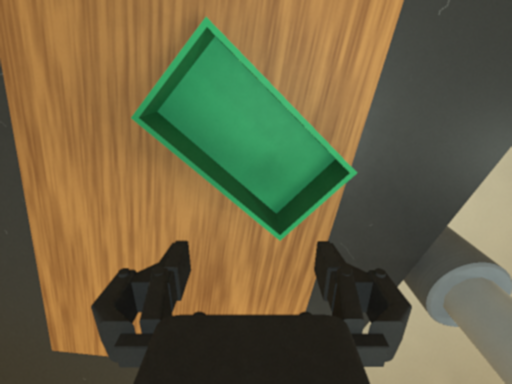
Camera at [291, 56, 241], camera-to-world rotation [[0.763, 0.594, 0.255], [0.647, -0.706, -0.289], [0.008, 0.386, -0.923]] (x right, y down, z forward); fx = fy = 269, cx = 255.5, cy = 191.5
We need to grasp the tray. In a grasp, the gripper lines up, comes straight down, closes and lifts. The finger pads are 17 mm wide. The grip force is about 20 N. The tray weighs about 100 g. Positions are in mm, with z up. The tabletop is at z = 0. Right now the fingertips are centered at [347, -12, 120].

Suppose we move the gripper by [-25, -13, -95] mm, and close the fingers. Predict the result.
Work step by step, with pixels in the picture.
Open fingertips: [181, 183] and [261, 183]
Their height above the table: 25 mm
Way in: clear.
The fingers overlap it by 19 mm from their tips.
Width at the pads: 24 mm
Once gripped, the pads press on it head-on.
Weight: about 100 g
Center of mass: [249, 139], 42 mm horizontally from the middle of where it's gripped
The pads can hold that.
Answer: It's held firmly, and lifts cleanly.
